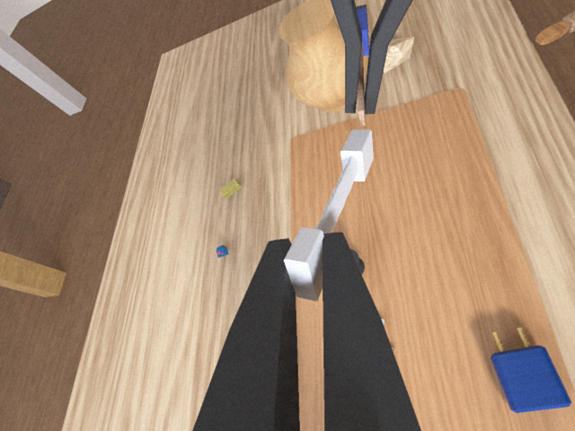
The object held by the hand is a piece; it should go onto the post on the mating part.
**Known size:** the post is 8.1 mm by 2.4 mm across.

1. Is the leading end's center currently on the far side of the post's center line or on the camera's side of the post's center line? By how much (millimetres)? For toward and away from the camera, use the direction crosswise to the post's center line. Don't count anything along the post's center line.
Far side, 4.0 mm

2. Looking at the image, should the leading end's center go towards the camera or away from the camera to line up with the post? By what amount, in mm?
Towards, 4.0 mm

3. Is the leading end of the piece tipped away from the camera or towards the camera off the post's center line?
Away

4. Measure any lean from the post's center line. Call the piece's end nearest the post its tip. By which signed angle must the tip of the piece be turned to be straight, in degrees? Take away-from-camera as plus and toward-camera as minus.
-10°

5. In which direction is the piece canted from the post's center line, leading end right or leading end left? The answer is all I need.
Right

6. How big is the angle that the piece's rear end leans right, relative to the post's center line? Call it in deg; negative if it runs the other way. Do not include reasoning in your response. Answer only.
-14

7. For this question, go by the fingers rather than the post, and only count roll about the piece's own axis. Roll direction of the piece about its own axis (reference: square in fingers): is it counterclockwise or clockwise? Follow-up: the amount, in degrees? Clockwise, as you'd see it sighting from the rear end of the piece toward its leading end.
Clockwise, 2°
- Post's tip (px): x=361, y=118
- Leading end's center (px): x=362, y=144
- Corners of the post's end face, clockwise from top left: x=358, y=111, x=363, y=110, x=365, y=125, x=359, y=126
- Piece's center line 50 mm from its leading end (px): x=327, y=223
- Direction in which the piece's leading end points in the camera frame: [0.38, -0.65, 0.66]
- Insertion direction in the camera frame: [0.12, -0.78, 0.61]

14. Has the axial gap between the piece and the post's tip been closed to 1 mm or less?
No
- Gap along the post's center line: 12.7 mm
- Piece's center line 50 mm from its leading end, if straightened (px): x=364, y=242
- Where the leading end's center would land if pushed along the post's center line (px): x=362, y=125
